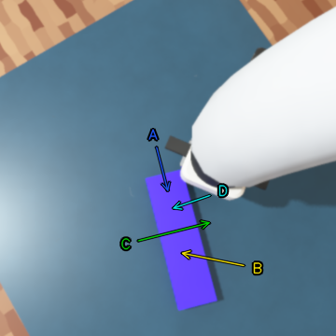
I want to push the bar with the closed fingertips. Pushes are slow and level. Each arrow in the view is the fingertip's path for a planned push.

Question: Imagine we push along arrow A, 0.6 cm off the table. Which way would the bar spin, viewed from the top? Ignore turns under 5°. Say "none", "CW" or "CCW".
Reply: none
